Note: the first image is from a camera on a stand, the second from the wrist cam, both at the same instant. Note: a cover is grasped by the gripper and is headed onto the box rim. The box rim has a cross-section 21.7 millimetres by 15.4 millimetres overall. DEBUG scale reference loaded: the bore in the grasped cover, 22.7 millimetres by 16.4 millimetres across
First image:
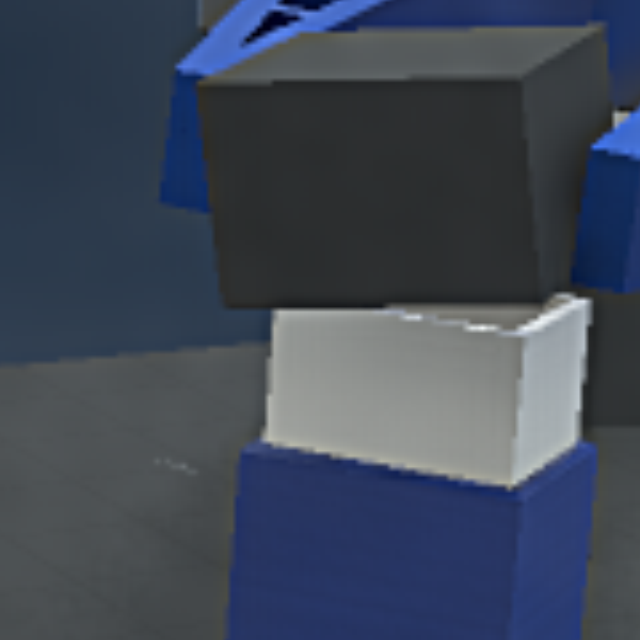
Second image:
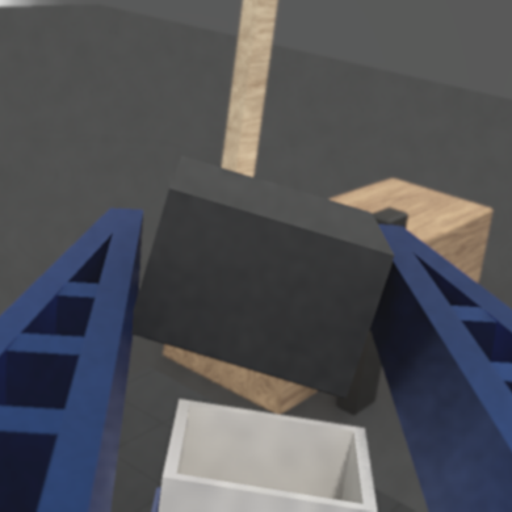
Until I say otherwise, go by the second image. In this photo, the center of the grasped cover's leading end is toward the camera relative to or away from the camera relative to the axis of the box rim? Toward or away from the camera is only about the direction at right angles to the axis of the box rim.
Away
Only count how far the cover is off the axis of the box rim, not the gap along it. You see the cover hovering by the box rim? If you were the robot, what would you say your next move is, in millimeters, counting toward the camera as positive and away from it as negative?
+14.9 mm
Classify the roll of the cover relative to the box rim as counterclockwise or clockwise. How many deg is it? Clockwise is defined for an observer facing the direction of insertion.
Counterclockwise, 1°
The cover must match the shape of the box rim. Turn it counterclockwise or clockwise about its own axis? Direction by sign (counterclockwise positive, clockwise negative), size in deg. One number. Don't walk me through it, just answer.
-1
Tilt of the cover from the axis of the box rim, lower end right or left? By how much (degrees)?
Left, 9°
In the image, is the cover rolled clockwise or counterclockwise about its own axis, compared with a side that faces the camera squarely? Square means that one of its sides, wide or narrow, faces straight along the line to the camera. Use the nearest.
Counterclockwise
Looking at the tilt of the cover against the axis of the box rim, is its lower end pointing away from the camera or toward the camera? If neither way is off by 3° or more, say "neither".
Toward
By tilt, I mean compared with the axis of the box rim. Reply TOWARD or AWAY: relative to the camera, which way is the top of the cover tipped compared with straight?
AWAY
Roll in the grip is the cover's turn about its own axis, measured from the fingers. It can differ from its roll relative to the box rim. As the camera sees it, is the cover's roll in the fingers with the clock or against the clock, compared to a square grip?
with the clock
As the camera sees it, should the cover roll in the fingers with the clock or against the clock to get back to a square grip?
against the clock
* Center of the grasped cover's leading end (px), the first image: [428, 274]
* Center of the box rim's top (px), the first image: [435, 297]
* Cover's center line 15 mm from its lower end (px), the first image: [408, 86]
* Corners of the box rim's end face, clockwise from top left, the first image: [275, 294], [353, 260], [590, 299], [525, 336]
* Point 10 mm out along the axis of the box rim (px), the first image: [445, 179]
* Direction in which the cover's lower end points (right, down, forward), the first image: [0.06, 0.97, 0.22]
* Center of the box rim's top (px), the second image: [270, 451]
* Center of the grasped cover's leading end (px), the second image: [236, 334]
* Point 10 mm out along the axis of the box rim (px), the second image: [283, 367]
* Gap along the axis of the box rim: 5.6 mm
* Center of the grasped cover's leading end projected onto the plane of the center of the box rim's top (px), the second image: [231, 375]
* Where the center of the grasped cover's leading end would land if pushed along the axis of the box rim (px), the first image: [422, 344]
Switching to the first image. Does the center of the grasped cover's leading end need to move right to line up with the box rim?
Yes
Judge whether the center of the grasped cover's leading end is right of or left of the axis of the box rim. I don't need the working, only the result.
Left
